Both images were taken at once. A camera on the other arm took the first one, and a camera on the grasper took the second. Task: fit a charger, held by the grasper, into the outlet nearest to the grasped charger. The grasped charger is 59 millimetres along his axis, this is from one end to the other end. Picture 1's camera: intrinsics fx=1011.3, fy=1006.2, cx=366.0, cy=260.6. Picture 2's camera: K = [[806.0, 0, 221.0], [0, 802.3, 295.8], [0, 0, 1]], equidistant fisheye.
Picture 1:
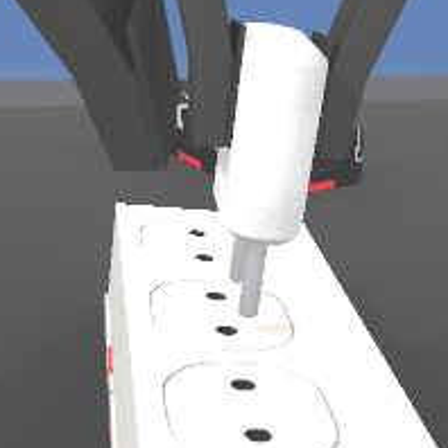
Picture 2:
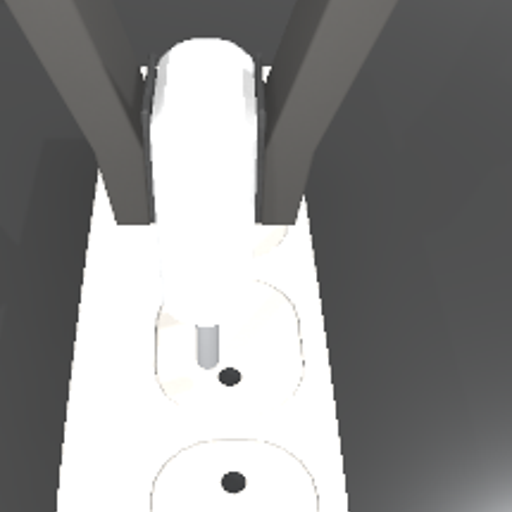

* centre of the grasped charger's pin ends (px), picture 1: (242, 296)
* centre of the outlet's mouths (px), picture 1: (221, 312)
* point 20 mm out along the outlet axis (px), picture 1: (232, 229)
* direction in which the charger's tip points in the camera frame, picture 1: [-0.18, 0.92, 0.34]
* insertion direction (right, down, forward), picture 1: [-0.17, 0.93, 0.33]
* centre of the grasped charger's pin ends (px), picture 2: (208, 327)
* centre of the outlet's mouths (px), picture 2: (228, 341)
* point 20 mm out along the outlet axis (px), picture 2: (229, 276)
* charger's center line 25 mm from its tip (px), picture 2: (206, 239)
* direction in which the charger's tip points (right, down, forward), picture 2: [0.00, 0.70, 0.72]
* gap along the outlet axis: 4.4 mm
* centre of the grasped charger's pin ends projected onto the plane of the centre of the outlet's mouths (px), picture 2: (208, 341)
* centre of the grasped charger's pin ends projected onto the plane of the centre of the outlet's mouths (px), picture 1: (240, 314)
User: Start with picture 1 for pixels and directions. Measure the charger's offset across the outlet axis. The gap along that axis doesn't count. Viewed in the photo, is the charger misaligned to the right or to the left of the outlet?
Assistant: Right
